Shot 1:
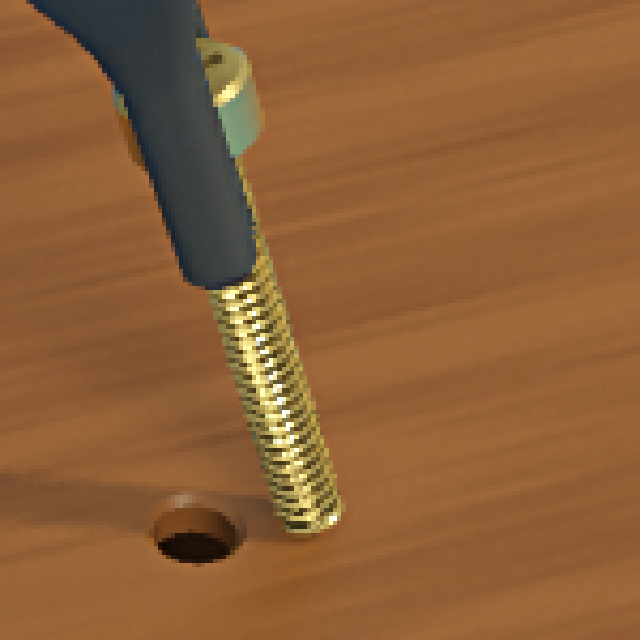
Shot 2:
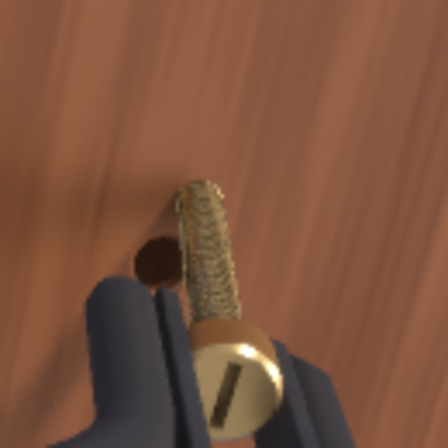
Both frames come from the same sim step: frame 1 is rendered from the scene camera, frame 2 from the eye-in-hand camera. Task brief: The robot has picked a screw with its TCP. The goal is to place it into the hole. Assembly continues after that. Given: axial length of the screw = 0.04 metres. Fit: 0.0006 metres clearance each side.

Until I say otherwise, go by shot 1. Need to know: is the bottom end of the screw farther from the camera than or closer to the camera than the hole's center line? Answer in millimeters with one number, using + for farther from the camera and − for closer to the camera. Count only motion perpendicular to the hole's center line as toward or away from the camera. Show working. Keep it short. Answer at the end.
Shot 1: tip at [310, 515], hole at [195, 528]
Shot 2: tip at [199, 199], hole at [162, 265]
Let g be the gap along the axis, d the offset away from shot 1's camera, and s the offset to the right in shot 1
s ≈ 8.2 mm
In shot 1 it looks 1.6 mm out along the axis: 0.73 g + 0.69 d - 0.01 s = 1.6
In shot 2 it looks -2.3 mm out along the axis: 0.36 g - 0.92 d - 0.13 s = -2.3
Solving: g = 0.8 mm, d = 1.6 mm
Answer: 1.6
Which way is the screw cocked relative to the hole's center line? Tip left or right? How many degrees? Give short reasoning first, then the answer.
Tip at [310, 515]
20 mm back along its center line: [246, 301]
If it were straight, that would be at [331, 306]
The difference has a component of 84.6 px left
At about 14.45 px/mm, that's 84.6 / 14.45 = 5.9 mm
Its rear end leans asin(5.9 / 20) = 17° that way, so its tip points right
Answer: 17° right
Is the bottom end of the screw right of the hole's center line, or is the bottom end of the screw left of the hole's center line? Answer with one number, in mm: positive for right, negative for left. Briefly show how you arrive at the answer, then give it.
Tip at [310, 515], hole at [195, 528]
Gap along the axis ≈ 0.8 mm
Pushed straight in, it lands at [310, 522]
Its miss has a component of 114.1 px right
Scale that way ≈ 13.85 px/mm
Offset = 114.1 / 13.85 = 8.2 mm
Answer: 8.2
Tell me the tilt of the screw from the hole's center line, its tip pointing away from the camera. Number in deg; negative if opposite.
-3
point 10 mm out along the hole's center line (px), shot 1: [202, 426]
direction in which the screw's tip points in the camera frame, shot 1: [0.31, 0.76, 0.57]
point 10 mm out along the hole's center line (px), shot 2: [186, 291]
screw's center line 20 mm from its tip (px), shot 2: [210, 285]
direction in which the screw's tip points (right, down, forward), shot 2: [0.02, -0.51, 0.86]
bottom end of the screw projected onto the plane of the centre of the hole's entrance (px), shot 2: [197, 197]
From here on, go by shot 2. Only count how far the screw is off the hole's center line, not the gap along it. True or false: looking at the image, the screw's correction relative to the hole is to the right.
False
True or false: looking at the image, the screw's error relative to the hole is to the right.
True
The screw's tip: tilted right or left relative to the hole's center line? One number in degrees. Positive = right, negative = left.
13
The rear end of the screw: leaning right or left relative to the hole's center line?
left
